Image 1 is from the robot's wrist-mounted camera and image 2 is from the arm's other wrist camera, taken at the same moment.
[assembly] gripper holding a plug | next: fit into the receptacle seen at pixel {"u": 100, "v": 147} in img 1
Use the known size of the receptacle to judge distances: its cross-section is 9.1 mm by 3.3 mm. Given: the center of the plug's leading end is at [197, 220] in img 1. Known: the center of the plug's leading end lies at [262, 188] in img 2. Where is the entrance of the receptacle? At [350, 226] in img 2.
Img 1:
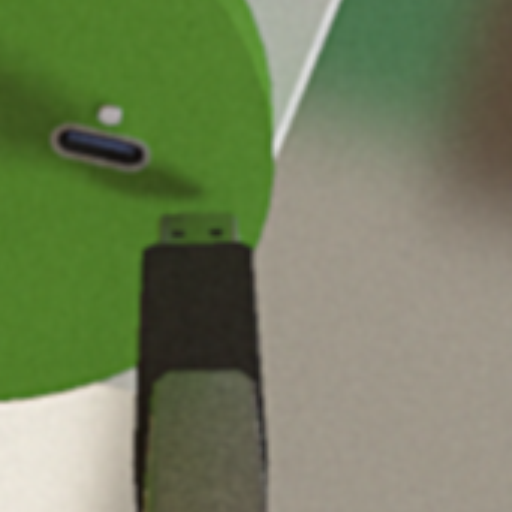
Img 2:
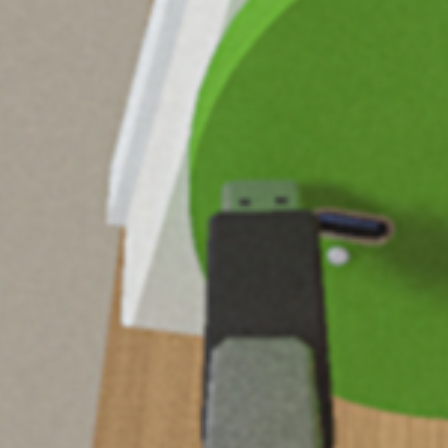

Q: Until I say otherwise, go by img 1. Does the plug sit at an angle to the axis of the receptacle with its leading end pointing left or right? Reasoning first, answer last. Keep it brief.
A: Leading end at [197, 220]
10 mm back along its center line: [198, 291]
If it were straight, that would be at [193, 291]
The difference has a component of 4.9 px right
At about 10.49 px/mm, that's 4.9 / 10.49 = 0.5 mm
Its tail end leans asin(0.5 / 10) = 3° that way, so its leading end points left
=> left

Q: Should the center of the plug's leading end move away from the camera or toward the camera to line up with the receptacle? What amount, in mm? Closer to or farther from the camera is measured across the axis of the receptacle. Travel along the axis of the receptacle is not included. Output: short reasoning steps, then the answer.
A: Img 1: leading end at [197, 220], receptacle at [100, 147]
Img 2: leading end at [262, 188], receptacle at [350, 226]
Let g be the gap along the axis, d the offset away from img 1's camera, and s the offset to the right in img 1
s ≈ 10.5 mm
In img 1 it looks 5.7 mm out along the axis: 0.64 g + 0.77 d - 0.06 s = 5.7
In img 2 it looks -5.3 mm out along the axis: 0.7 g - 0.69 d - 0.2 s = -5.3
Solving: g = 1.9 mm, d = 6.6 mm
=> toward, 6.6 mm

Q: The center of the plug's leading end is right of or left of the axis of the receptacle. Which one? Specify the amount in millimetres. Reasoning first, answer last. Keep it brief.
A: Leading end at [197, 220], receptacle at [100, 147]
Gap along the axis ≈ 1.9 mm
Pushed straight in, it lands at [197, 207]
Its miss has a component of 103.0 px right
Scale that way ≈ 9.83 px/mm
Offset = 103.0 / 9.83 = 10.5 mm
=> right, 10.5 mm

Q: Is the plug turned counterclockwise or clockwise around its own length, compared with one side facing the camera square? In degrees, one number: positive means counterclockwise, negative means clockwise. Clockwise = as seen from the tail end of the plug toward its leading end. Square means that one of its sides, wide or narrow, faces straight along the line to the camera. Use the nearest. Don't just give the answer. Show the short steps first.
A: Across its leading end, its midline runs from [157, 220] to [237, 219]
Square to the camera, that would run from [157, 220] to [237, 219]
So it's rolled about 0°
=> 0

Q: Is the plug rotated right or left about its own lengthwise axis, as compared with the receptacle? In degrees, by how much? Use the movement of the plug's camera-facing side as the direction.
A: left, 16 degrees

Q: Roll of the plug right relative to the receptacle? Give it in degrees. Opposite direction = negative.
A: -16
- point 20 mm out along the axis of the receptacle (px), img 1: [75, 294]
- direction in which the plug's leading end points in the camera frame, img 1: [-0.02, -0.58, 0.81]
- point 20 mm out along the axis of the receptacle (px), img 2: [376, 373]
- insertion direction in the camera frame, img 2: [-0.07, -0.58, 0.82]
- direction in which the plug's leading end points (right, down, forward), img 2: [-0.02, -0.58, 0.81]
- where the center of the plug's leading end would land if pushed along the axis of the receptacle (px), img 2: [261, 176]

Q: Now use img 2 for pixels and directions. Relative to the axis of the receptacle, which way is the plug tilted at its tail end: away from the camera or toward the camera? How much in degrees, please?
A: 0 degrees

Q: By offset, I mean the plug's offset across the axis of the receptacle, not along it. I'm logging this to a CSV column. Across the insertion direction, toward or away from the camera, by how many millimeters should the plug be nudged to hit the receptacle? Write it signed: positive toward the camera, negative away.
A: -8.9

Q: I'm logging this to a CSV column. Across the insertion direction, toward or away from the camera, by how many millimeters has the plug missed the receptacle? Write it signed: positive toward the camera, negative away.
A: 8.9
